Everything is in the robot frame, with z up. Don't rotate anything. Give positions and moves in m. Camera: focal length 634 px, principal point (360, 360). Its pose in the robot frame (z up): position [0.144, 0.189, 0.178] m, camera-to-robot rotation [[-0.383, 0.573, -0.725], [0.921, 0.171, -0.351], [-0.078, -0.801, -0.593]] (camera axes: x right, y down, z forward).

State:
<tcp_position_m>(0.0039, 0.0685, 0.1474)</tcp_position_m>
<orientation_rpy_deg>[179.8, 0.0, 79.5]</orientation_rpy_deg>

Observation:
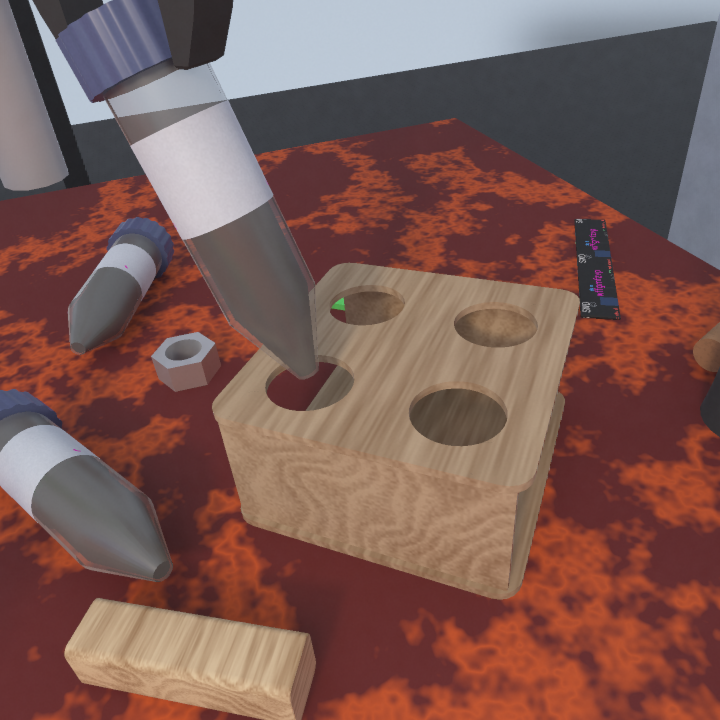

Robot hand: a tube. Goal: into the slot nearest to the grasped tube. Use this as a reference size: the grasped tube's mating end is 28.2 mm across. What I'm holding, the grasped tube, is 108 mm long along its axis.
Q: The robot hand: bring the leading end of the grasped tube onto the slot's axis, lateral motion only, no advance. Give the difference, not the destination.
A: (-0.0042, -0.0026, 0.0000)
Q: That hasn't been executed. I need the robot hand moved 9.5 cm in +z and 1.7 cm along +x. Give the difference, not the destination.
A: (0.0170, 0.0000, 0.0950)
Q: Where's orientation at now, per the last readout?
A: [179.8, 0.0, 79.5]
